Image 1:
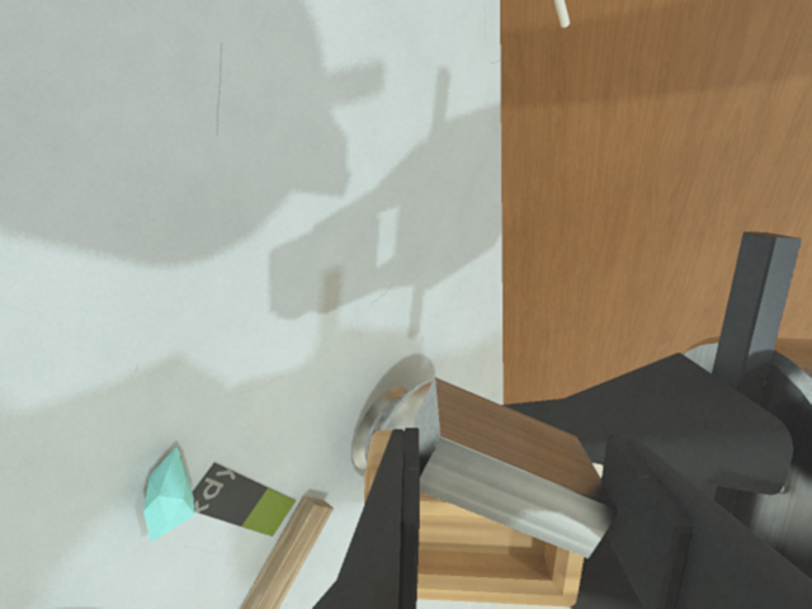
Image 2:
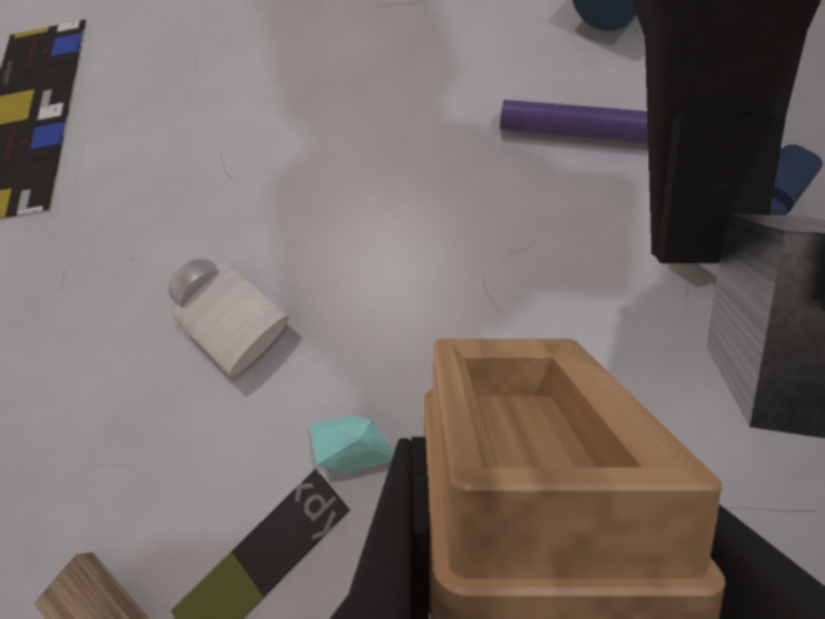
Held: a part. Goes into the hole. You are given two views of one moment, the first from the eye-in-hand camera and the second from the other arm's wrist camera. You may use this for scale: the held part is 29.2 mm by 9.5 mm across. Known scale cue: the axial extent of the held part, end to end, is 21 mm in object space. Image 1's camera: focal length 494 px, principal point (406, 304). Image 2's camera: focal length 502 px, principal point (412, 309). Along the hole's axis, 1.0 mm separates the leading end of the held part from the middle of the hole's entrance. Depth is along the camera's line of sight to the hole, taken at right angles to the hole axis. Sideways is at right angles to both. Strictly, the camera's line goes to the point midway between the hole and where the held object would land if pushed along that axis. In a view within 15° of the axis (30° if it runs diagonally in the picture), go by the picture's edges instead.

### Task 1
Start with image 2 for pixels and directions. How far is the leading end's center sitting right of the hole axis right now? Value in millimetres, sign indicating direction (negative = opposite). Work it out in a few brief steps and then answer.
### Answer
Leading end at (765, 384), hole at (533, 388)
Gap along the axis ≈ 1.0 mm
Pushed straight in, it lands at (764, 392)
Its miss has a component of 229.4 px right
Scale that way ≈ 8.44 px/mm
Offset = 229.4 / 8.44 = 27.2 mm
So: 27.2
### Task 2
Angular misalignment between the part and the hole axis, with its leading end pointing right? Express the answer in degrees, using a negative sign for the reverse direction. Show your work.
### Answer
Leading end at (765, 384)
20 mm back along its center line: (794, 229)
If it were straight, that would be at (794, 229)
The difference has a component of 0.1 px right
At about 10.2 px/mm, that's 0.1 / 10.2 = 0.0 mm
Its tail end leans asin(0.0 / 20) = 0° that way
So: 0
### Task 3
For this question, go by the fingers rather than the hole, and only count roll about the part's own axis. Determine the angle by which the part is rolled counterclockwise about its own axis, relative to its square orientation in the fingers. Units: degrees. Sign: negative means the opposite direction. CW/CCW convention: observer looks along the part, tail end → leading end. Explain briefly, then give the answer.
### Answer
Across its leading end, its midline runs from (723, 379) to (809, 390)
Square in the fingers, that would run from (729, 385) to (801, 384)
So it's rolled about 23° clockwise
So: -23
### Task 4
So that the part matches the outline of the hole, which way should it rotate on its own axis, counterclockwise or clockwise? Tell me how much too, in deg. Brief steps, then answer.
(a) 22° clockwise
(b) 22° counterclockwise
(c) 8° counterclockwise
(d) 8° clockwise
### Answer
Across its leading end, its midline runs from (723, 379) to (809, 390)
Matched to the hole, that would run from (728, 384) to (801, 384)
So it's rolled about 22° clockwise
So: b
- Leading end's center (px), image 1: (495, 427)
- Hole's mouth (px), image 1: (474, 554)
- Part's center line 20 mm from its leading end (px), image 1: (515, 496)
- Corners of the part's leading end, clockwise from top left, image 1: (435, 376), (576, 436), (551, 476), (413, 419)
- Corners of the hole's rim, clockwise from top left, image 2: (464, 346), (554, 346), (649, 456), (499, 456)
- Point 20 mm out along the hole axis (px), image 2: (543, 237)
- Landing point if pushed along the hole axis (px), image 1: (494, 425)
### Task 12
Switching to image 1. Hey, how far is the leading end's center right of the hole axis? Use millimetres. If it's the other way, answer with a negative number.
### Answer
8.9
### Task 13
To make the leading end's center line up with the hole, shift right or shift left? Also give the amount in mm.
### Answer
Left, 8.9 mm
